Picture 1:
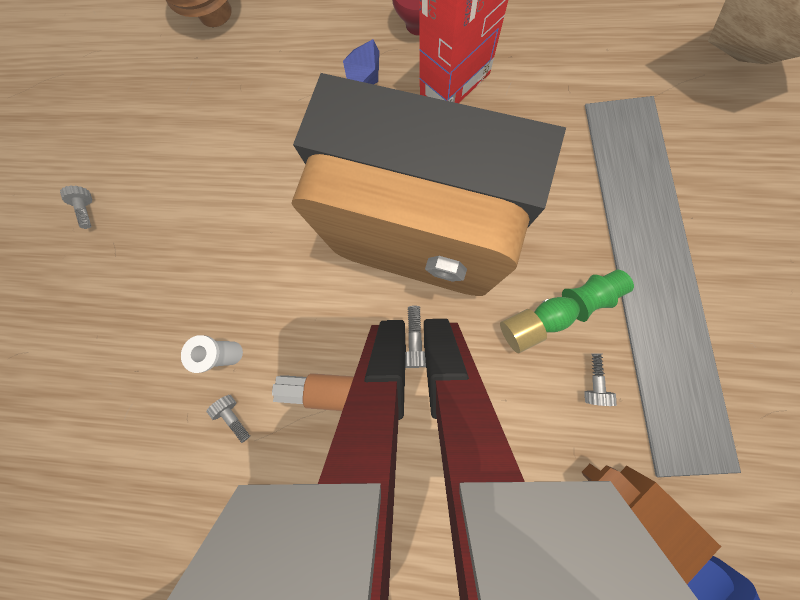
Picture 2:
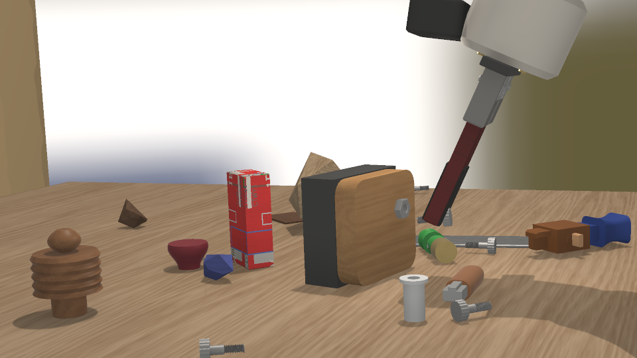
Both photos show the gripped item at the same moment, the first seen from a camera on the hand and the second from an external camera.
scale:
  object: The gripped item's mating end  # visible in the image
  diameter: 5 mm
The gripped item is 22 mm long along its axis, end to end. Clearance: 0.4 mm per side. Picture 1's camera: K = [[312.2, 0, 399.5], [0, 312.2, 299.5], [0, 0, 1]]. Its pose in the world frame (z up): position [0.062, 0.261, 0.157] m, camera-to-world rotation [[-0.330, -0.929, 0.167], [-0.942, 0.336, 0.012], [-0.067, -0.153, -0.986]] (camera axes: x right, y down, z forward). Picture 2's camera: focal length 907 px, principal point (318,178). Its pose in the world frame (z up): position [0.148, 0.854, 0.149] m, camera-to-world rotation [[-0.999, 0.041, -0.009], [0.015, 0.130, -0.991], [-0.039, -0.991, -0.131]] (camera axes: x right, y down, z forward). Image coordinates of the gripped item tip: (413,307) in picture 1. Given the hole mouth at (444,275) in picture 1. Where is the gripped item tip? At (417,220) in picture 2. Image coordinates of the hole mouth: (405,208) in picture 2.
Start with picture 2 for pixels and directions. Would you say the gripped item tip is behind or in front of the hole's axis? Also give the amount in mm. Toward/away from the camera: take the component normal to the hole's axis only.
6.1 mm in front
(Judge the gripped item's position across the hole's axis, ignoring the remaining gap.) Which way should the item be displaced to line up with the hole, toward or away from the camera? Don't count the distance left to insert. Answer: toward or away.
away
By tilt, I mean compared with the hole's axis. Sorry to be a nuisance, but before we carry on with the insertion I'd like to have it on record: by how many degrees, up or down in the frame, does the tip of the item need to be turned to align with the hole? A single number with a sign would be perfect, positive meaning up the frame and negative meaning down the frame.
+10°
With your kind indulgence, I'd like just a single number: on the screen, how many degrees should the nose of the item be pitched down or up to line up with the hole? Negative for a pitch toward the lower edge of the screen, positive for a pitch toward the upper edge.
+10°
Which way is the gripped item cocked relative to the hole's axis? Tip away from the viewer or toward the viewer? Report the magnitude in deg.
18° toward
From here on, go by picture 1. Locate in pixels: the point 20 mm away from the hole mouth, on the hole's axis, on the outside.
(428,328)
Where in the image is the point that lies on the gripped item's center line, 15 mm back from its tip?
(415,346)
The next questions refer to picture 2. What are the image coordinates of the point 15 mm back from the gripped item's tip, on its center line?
(439,218)
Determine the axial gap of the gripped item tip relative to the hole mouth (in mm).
13.6
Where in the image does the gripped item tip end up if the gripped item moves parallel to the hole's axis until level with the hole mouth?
(400,218)
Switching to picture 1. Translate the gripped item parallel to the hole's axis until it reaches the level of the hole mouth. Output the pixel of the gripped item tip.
(424,273)
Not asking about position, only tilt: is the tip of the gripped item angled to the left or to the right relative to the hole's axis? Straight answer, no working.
left
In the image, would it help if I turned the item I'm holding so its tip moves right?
Yes
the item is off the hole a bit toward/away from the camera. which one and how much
away, 6.0 mm
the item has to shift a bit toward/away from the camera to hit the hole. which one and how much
toward, 6.0 mm
